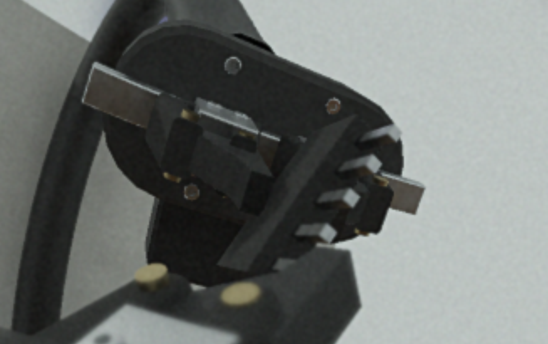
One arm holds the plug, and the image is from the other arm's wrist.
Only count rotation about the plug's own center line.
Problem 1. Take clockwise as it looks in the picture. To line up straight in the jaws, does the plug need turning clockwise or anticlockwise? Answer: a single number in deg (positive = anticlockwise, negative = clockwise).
25.1
